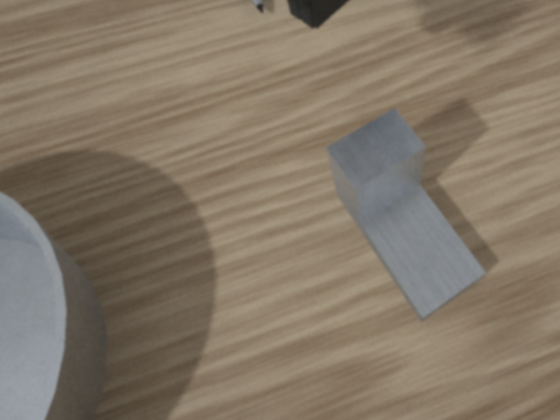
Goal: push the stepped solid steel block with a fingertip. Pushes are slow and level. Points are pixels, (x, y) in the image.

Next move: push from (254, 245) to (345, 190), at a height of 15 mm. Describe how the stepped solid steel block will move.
It slides, and turns clockwise by about 10° (seen from above).
